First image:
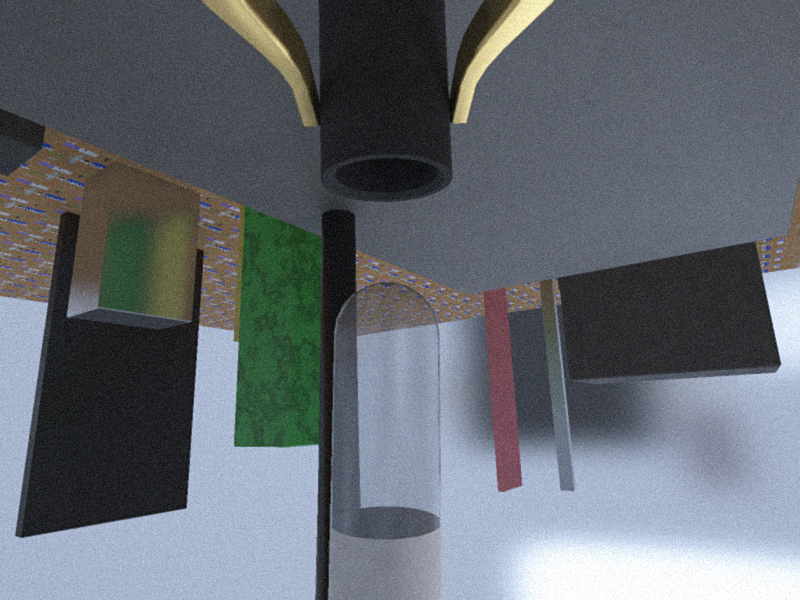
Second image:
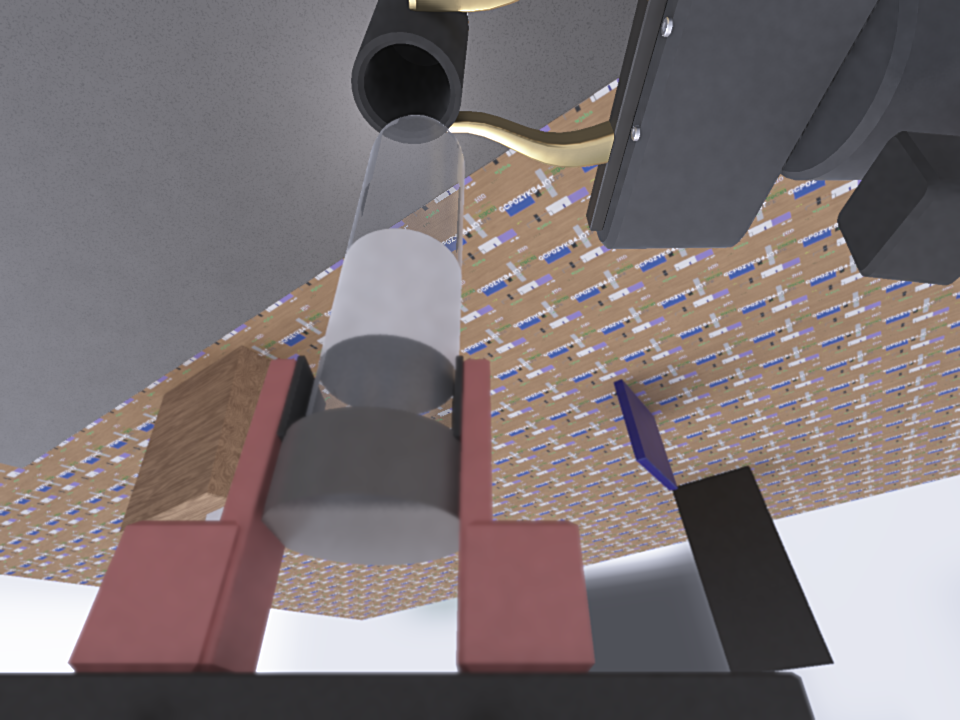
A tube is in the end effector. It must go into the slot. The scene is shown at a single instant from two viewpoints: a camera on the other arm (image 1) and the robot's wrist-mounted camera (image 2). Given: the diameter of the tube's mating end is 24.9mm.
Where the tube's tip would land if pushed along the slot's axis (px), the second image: [430, 92]
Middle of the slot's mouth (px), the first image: [386, 181]
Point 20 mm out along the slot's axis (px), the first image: [389, 255]
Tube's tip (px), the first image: [387, 283]
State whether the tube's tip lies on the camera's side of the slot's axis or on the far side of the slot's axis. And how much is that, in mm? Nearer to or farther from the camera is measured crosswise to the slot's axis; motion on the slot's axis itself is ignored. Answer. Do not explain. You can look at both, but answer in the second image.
2.5 mm to the camera's side
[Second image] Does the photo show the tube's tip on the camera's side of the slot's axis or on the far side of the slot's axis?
Camera's side
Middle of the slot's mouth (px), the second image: [406, 93]
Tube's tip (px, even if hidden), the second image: [421, 142]
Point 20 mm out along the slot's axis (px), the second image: [398, 127]
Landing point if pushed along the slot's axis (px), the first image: [384, 170]
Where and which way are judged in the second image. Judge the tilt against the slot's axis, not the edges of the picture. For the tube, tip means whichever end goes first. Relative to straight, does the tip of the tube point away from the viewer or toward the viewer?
away
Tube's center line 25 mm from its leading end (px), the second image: [413, 195]
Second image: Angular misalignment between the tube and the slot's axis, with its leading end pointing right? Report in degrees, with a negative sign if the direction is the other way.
-1.2
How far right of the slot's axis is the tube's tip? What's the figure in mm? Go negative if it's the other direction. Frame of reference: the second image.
6.9
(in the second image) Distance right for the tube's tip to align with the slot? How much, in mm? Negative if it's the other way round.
-6.9
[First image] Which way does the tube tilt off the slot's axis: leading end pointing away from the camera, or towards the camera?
Away
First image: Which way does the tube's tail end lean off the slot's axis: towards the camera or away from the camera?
Towards
